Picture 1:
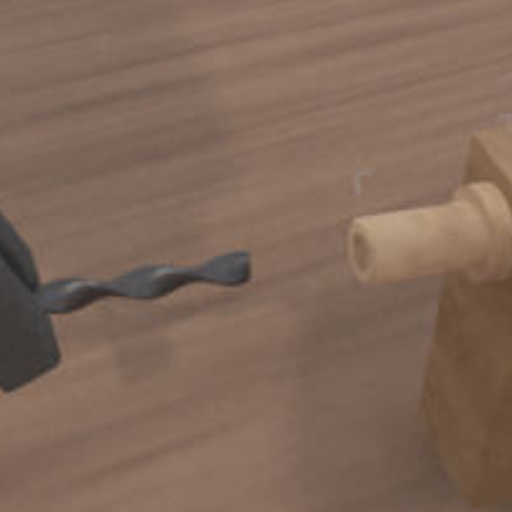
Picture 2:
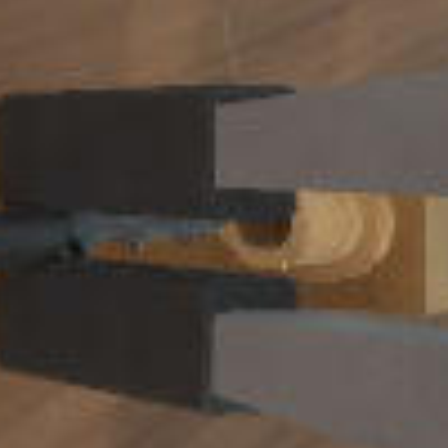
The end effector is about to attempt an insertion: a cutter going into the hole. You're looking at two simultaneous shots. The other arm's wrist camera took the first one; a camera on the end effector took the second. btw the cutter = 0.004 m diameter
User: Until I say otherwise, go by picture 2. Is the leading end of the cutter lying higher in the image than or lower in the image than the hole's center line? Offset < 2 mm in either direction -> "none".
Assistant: none
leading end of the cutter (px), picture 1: (248, 266)
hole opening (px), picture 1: (359, 252)
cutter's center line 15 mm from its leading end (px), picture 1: (123, 286)
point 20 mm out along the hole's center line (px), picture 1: (199, 277)
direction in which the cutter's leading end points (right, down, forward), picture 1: [0.96, -0.13, 0.25]
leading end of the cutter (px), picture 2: (205, 222)
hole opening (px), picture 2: (263, 225)
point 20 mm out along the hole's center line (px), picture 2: (177, 231)
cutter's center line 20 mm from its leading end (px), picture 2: (105, 229)
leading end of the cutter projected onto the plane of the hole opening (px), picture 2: (263, 218)
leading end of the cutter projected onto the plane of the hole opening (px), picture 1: (357, 249)

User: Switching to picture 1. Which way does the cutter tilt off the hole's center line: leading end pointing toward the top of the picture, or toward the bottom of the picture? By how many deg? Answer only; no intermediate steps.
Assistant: 0°

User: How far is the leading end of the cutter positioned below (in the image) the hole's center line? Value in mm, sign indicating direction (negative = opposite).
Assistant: -0.4

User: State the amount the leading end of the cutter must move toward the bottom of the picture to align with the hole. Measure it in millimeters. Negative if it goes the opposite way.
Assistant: +0.4
